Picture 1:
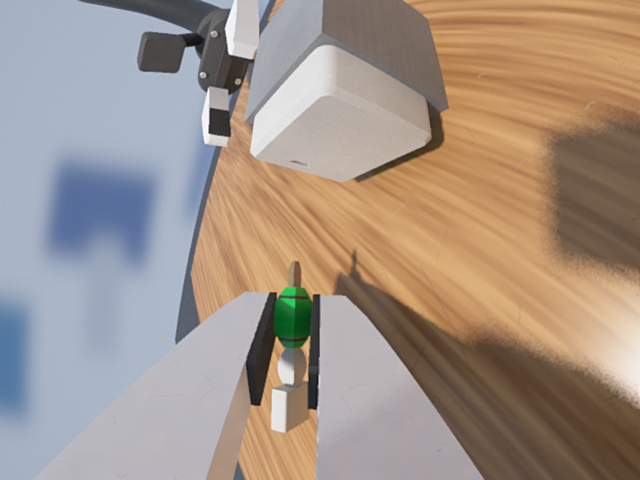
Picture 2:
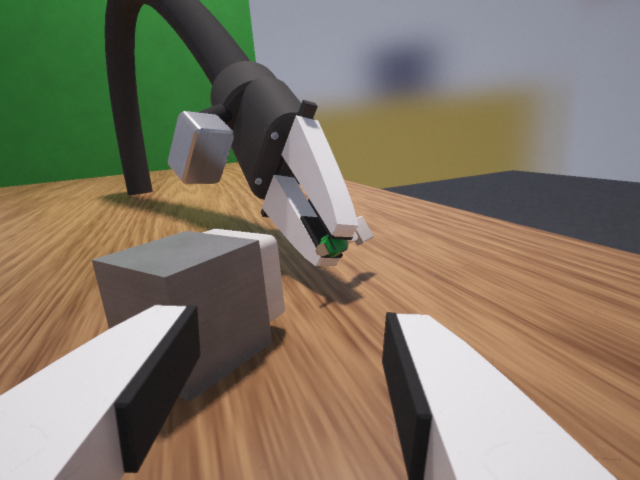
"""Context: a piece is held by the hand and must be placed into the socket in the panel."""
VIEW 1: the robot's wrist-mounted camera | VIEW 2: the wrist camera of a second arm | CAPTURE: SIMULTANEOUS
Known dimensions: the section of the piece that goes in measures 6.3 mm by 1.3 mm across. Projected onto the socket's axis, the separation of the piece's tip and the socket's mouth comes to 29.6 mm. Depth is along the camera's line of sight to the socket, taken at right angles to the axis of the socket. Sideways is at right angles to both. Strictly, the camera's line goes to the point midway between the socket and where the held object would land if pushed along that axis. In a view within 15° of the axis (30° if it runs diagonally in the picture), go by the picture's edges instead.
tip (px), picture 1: (296, 261)
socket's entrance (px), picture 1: (299, 163)
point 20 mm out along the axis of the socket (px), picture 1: (296, 226)
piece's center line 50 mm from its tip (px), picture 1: (291, 423)
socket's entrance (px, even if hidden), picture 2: (271, 266)
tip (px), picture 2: (316, 252)
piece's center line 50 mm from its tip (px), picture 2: (364, 228)
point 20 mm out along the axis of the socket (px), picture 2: (299, 253)
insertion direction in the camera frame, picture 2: [-0.57, 0.27, -0.78]
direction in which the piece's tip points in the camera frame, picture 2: [-0.57, 0.27, -0.78]
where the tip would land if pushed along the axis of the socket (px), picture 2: (278, 272)
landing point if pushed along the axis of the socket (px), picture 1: (300, 169)
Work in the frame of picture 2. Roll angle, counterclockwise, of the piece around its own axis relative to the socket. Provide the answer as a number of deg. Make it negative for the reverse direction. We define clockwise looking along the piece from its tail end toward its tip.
-30
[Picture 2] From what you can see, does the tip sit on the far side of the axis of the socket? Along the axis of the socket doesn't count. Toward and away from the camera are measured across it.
no
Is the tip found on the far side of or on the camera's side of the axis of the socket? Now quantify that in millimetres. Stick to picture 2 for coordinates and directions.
camera's side, 1.9 mm
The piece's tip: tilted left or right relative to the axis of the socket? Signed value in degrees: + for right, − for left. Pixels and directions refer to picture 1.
0
